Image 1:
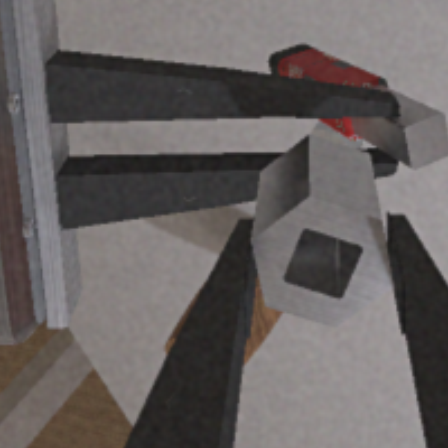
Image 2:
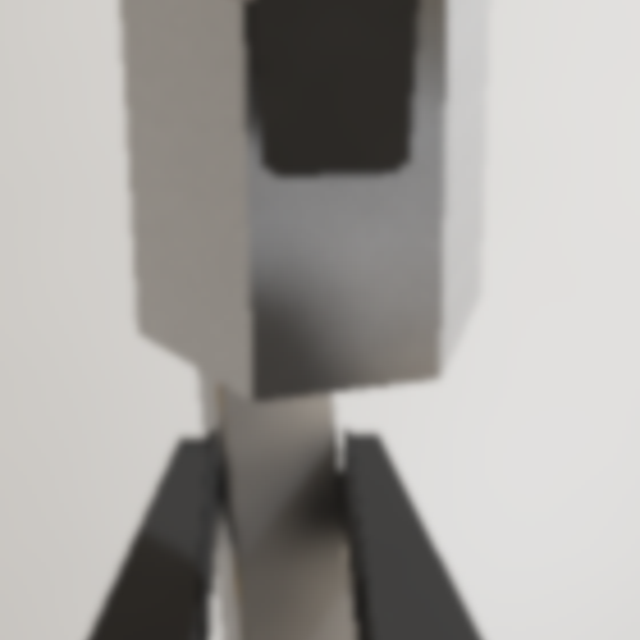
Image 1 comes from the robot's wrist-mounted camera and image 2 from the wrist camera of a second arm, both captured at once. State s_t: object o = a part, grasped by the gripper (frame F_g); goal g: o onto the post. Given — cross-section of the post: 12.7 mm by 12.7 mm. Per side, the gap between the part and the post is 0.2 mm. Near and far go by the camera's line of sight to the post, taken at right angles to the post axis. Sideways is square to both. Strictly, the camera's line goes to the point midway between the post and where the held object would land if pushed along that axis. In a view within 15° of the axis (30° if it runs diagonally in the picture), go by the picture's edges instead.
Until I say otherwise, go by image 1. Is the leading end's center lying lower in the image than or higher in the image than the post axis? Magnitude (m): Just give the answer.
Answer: 0.025 m lower
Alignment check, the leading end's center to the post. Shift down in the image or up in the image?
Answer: up
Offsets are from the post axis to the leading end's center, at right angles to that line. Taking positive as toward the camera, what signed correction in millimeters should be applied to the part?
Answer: -24 mm
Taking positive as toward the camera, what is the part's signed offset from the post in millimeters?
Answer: +24 mm
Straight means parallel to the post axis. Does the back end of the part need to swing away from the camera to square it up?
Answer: Yes
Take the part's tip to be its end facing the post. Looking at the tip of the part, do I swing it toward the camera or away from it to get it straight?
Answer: Toward
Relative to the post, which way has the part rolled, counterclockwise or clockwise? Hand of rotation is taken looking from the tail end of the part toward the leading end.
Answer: clockwise
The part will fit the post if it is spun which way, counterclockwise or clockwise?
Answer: counterclockwise
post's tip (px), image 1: [428, 141]
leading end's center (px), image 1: [320, 190]
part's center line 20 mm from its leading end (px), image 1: [321, 231]
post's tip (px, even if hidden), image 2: [261, 353]
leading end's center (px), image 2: [313, 317]
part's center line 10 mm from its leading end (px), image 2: [311, 212]
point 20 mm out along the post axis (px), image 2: [243, 169]
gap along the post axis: 0.006 m
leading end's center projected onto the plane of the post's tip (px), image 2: [319, 385]
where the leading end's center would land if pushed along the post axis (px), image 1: [310, 182]
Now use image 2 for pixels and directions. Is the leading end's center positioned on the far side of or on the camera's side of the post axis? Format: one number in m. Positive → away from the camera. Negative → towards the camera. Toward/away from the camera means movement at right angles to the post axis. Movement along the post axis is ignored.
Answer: -0.034
